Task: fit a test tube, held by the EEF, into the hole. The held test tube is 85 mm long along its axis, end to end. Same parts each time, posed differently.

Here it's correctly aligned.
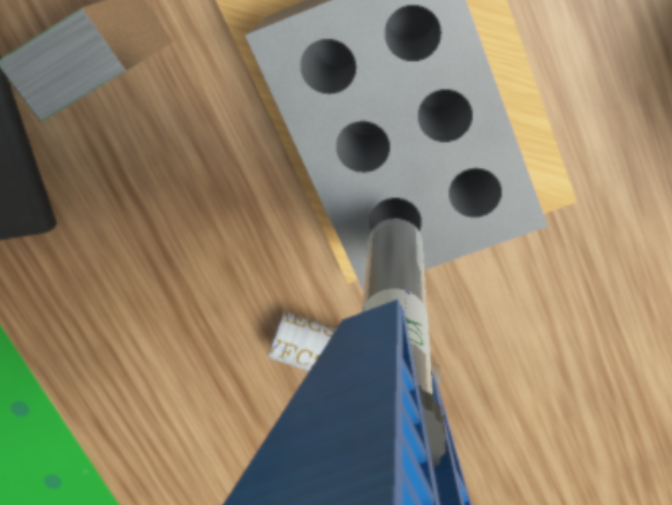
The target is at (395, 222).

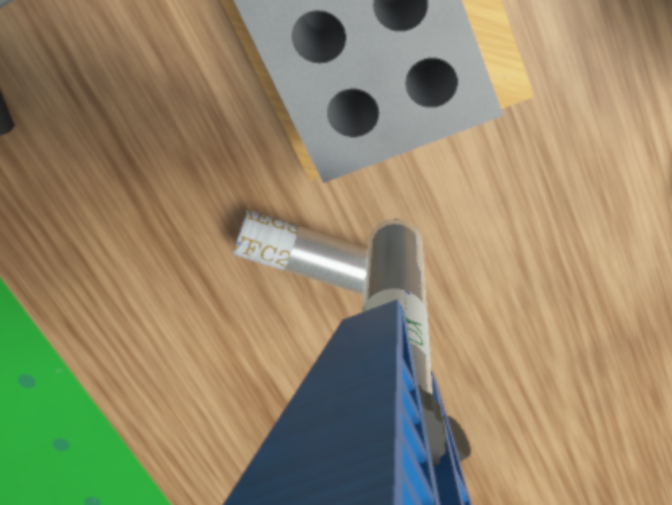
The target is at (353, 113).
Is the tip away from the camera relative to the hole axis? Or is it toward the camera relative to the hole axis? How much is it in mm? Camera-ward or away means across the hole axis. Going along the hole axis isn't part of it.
Away, 28.1 mm
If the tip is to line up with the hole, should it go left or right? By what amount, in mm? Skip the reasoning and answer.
Left, 11.9 mm
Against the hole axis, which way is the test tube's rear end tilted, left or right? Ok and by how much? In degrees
Left, 2°
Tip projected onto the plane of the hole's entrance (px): (392, 194)
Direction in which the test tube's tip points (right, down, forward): [0.00, -0.32, 0.95]

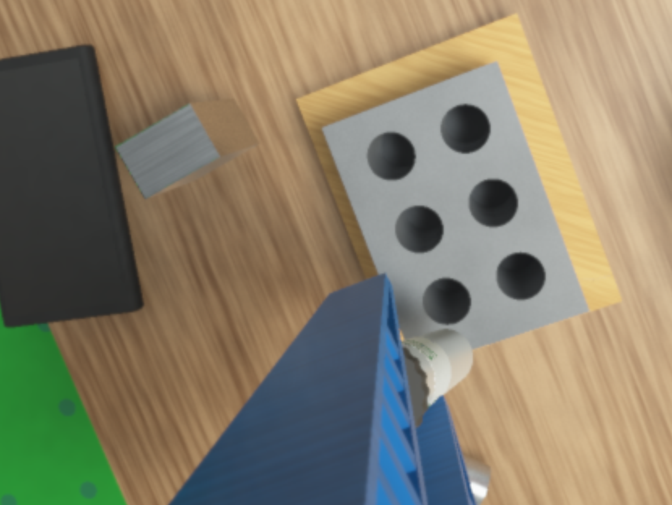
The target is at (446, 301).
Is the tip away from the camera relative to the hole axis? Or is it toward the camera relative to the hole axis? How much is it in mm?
Away, 6.0 mm
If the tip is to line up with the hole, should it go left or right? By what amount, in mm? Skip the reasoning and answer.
Left, 1.9 mm
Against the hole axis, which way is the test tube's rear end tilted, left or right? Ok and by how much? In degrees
Left, 9°
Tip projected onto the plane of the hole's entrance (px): (450, 319)
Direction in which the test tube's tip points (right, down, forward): [0.22, 0.17, 0.96]

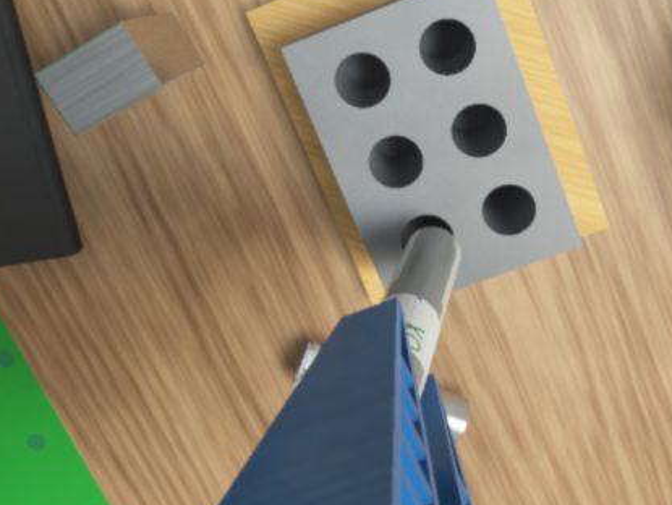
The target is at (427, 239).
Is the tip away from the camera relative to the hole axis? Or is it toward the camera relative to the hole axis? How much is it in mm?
Toward, 0.5 mm
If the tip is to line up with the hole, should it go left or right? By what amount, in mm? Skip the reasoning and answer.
Left, 1.7 mm
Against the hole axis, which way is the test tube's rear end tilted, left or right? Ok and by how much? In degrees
Left, 10°
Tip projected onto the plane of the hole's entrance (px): (433, 237)
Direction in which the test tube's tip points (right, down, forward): [0.19, -0.29, 0.94]

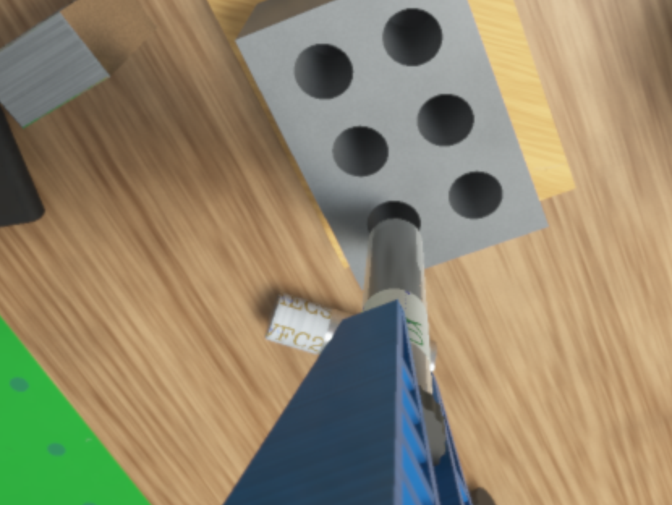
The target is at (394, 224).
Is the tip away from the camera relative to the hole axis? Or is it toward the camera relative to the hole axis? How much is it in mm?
Toward, 0.1 mm
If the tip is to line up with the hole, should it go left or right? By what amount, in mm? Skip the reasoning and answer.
Left, 0.2 mm
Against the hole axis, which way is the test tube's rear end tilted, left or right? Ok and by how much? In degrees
Left, 1°
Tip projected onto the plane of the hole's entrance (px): (394, 223)
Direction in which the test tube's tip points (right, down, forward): [0.00, -0.32, 0.95]

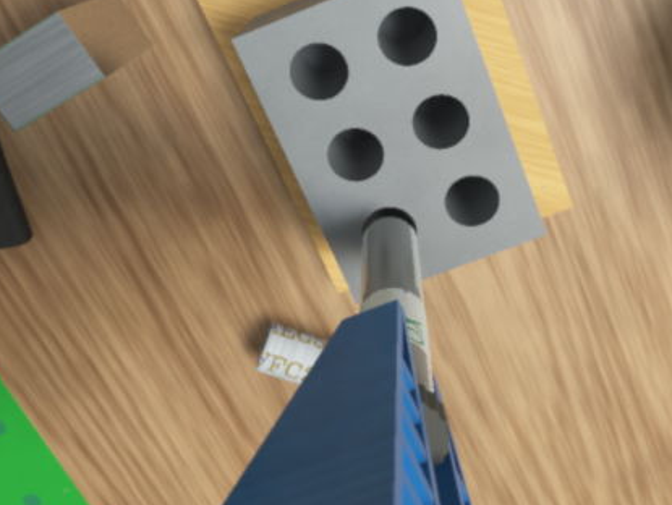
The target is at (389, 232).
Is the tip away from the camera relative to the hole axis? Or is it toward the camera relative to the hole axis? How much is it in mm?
0.0 mm
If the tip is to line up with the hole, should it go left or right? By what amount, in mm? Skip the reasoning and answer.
Right, 0.1 mm
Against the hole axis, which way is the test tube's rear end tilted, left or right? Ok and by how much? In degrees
0°
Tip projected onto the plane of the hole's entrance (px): (389, 232)
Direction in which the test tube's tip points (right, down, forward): [-0.03, -0.32, 0.95]

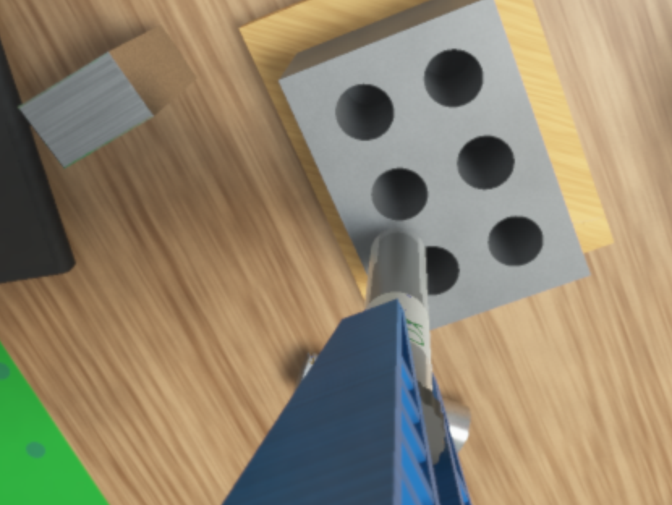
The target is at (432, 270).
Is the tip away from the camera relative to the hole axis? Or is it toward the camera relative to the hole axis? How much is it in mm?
Toward, 7.6 mm
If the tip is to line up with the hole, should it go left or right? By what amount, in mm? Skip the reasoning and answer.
Right, 9.6 mm
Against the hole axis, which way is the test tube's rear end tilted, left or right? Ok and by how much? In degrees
Left, 1°
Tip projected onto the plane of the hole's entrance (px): (398, 248)
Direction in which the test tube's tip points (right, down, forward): [0.01, -0.27, 0.96]

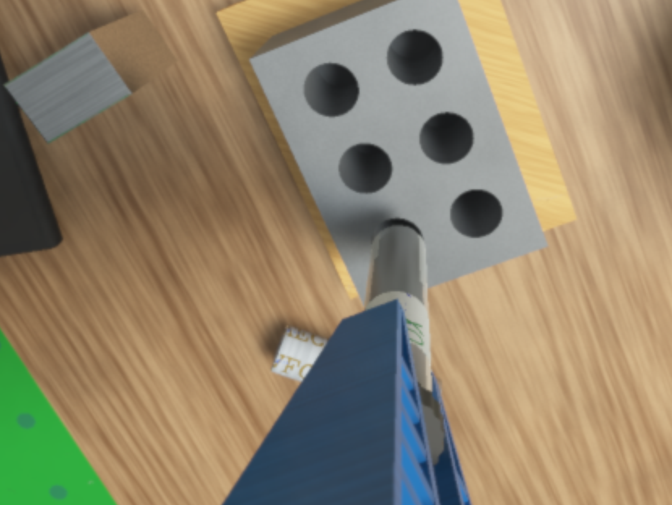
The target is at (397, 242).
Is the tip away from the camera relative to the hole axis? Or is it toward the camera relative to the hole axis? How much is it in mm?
Toward, 4.8 mm
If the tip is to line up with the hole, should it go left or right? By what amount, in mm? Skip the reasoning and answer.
Left, 0.3 mm
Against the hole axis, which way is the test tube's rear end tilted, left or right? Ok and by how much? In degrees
Left, 1°
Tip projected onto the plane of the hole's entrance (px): (398, 227)
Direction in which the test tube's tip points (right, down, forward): [0.01, -0.28, 0.96]
